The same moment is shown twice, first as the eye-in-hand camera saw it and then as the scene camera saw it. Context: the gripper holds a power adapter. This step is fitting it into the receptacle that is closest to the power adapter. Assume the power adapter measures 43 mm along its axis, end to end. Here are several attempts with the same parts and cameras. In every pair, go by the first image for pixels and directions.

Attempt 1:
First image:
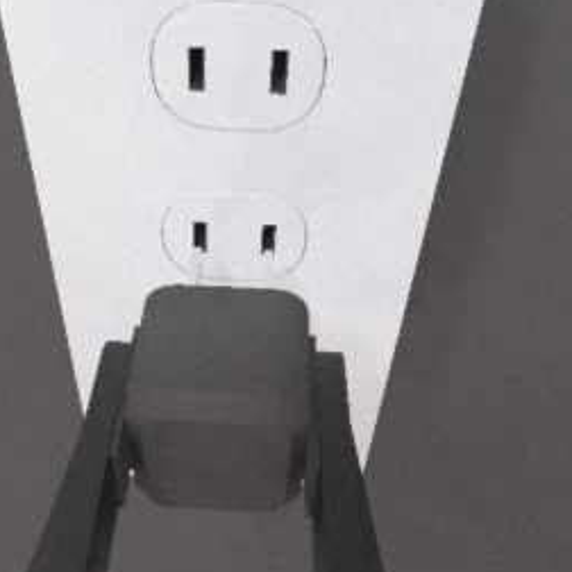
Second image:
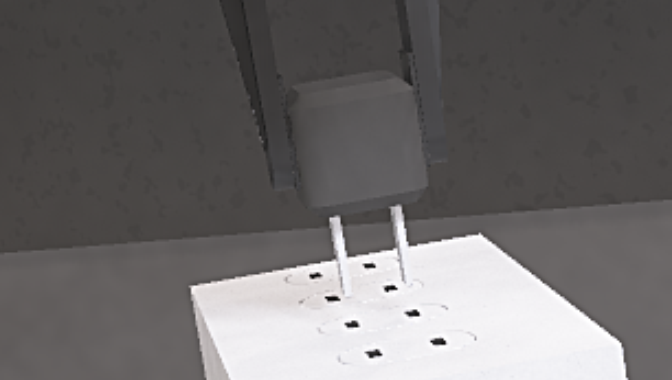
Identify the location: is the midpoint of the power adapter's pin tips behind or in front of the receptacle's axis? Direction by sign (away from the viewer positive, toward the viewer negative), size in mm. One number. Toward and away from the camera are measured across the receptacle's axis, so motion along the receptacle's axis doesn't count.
0.0
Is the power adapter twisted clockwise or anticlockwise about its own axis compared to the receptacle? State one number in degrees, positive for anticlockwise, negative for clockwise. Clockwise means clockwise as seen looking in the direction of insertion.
0
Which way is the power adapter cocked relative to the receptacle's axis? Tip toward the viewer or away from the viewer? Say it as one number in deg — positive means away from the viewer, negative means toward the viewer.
0
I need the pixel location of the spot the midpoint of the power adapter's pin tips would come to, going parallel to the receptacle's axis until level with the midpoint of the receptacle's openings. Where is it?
(234, 238)

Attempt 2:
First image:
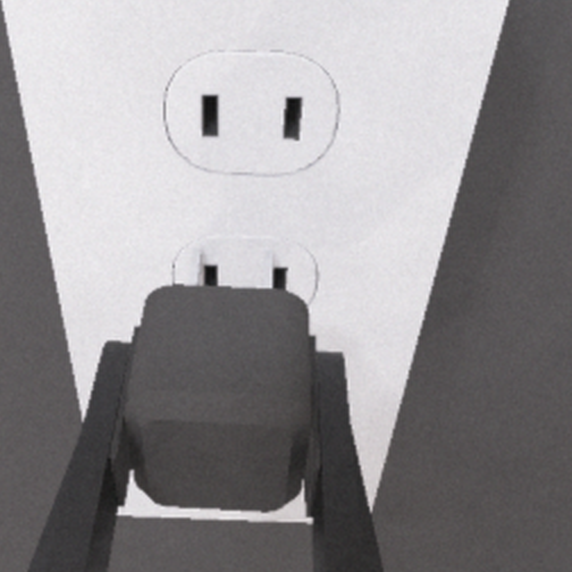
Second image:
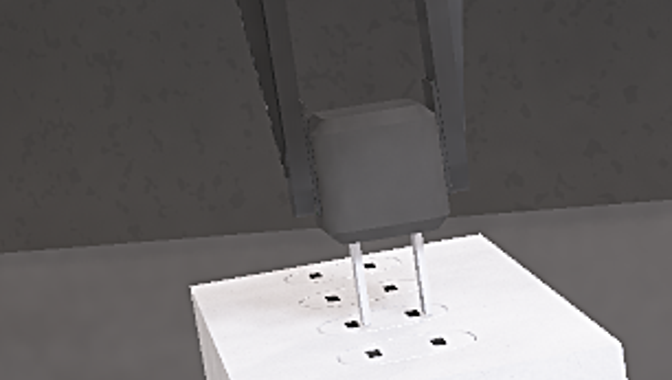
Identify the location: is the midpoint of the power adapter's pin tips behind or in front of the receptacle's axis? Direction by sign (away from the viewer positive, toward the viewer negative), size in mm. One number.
-5.0
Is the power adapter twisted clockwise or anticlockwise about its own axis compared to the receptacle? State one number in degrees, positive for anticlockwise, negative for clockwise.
0
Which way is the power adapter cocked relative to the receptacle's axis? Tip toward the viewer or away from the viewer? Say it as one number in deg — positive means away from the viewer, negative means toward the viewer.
-2
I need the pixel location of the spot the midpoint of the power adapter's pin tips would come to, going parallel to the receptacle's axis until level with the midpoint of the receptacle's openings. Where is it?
(232, 259)

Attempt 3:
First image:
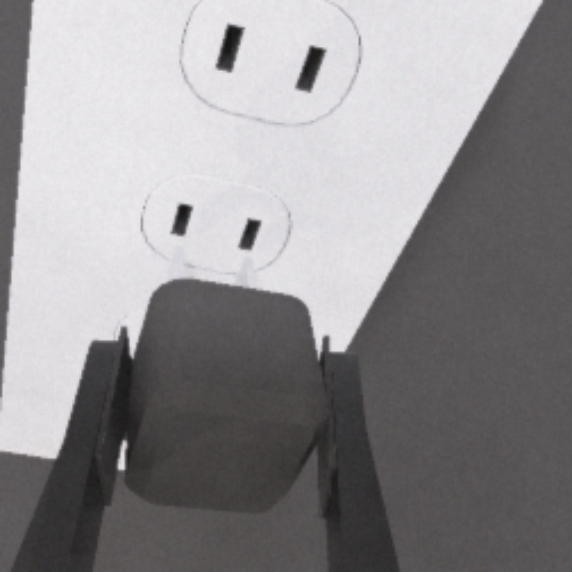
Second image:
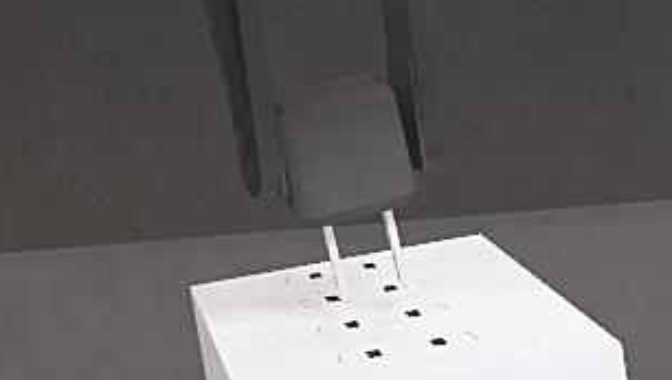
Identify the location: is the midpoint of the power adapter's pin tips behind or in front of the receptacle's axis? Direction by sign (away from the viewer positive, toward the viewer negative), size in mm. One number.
4.4
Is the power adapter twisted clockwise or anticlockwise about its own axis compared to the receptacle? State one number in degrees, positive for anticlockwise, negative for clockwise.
-1
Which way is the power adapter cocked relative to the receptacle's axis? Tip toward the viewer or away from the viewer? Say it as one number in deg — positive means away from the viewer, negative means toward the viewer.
2
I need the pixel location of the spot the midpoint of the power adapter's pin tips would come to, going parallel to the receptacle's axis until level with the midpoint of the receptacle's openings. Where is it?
(211, 245)

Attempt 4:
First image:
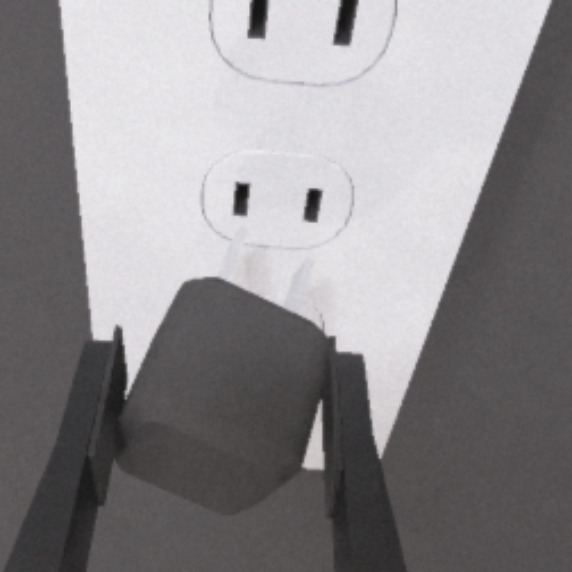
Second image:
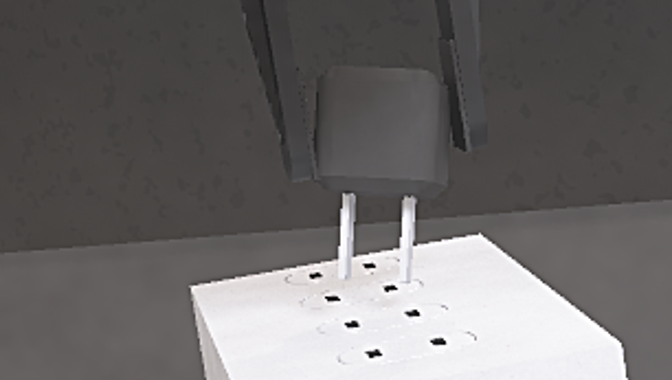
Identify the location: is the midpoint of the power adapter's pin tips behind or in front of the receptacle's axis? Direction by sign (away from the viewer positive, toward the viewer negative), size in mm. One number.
5.4
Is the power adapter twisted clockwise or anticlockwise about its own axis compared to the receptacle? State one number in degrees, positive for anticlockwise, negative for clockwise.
-17
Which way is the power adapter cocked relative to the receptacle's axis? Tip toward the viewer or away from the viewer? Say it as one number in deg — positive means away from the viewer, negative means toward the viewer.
-8
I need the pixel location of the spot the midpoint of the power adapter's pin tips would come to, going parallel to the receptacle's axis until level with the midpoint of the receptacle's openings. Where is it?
(272, 226)
